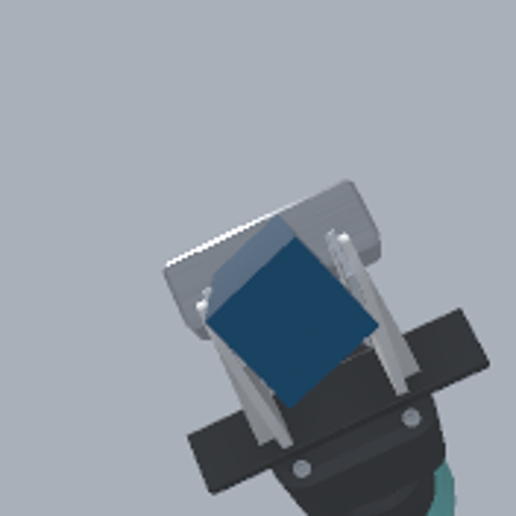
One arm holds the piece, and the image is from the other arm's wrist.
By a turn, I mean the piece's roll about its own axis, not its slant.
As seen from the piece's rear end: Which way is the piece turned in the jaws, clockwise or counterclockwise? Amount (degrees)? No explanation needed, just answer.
clockwise, 18 deg
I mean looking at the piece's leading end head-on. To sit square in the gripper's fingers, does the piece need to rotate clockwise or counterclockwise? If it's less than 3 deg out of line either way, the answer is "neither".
clockwise
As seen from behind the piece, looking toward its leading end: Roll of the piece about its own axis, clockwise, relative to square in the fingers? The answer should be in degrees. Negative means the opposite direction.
18
